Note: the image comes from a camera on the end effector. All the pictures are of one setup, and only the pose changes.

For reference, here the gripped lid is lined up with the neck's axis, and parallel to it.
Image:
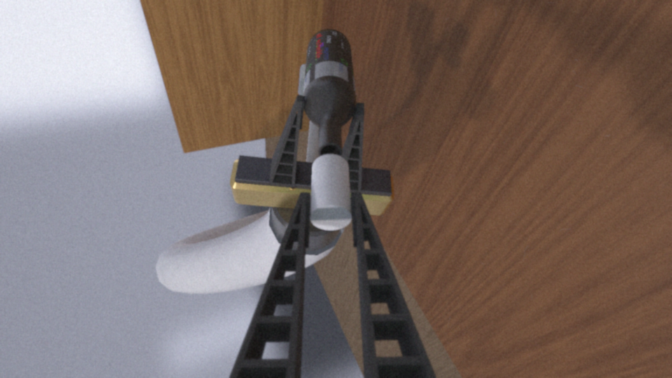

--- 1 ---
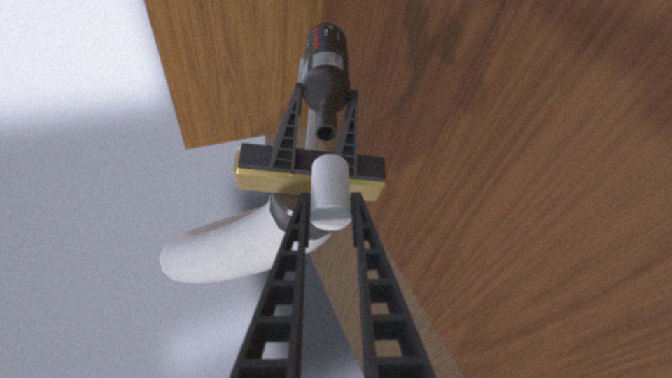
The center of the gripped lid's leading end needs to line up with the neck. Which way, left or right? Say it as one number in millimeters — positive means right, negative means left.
-2.0

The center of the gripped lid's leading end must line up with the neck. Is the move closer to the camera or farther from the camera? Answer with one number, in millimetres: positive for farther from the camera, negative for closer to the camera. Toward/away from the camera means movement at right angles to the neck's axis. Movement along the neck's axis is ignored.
3.5

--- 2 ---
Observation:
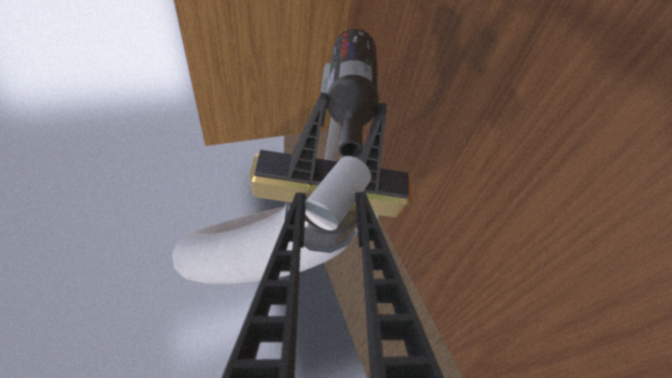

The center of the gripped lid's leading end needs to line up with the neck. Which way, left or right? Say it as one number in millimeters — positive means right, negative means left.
-2.5

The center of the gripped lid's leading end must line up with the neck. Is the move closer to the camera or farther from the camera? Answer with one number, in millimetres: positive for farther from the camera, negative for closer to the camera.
0.8

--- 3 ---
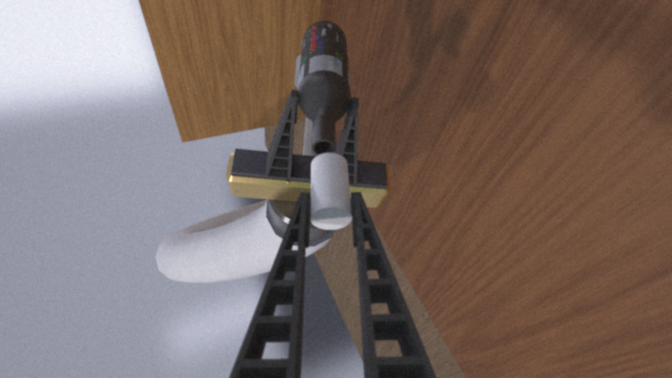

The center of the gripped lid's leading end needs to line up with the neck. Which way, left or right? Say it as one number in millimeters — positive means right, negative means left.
-2.6

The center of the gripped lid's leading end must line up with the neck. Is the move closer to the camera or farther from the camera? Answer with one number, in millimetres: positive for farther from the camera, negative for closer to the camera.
1.1

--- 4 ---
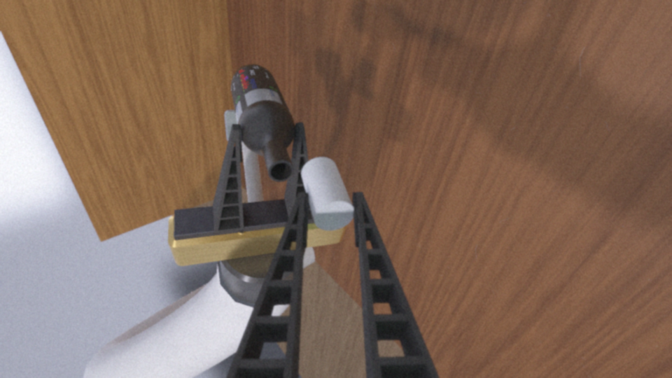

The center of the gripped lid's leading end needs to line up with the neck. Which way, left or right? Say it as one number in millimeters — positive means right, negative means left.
-16.3

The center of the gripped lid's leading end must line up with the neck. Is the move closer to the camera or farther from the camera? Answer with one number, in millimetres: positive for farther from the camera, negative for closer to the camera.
-6.3

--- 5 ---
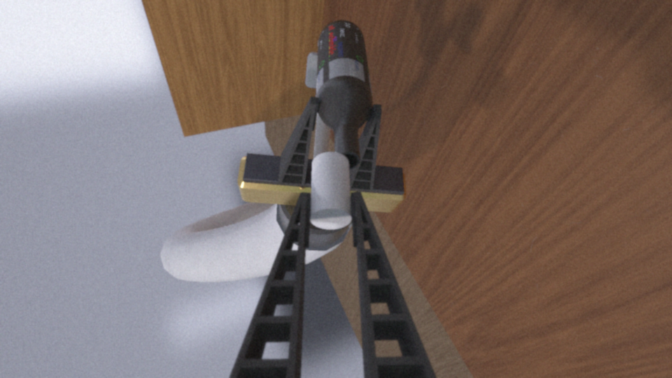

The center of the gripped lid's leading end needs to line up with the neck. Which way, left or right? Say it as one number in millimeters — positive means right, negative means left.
7.9

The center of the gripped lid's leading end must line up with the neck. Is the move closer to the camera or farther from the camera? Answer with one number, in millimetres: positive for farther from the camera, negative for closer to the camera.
-0.5

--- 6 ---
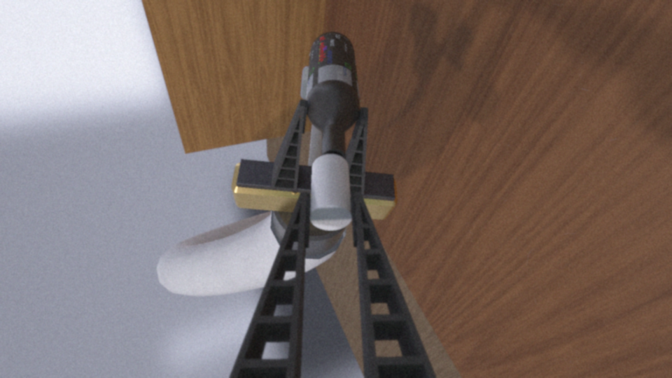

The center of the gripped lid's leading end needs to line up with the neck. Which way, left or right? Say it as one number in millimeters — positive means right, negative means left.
1.6

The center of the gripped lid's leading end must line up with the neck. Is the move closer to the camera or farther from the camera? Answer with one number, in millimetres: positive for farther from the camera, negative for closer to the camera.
-0.1

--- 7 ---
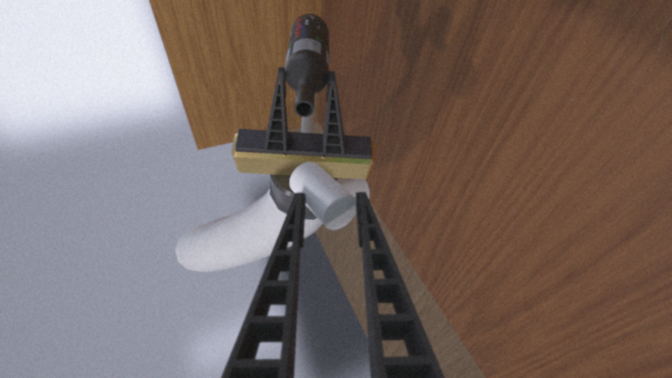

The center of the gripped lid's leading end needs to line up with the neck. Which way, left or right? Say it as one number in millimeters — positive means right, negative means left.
-3.3

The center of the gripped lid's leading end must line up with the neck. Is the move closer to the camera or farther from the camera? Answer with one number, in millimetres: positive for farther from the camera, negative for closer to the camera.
5.1
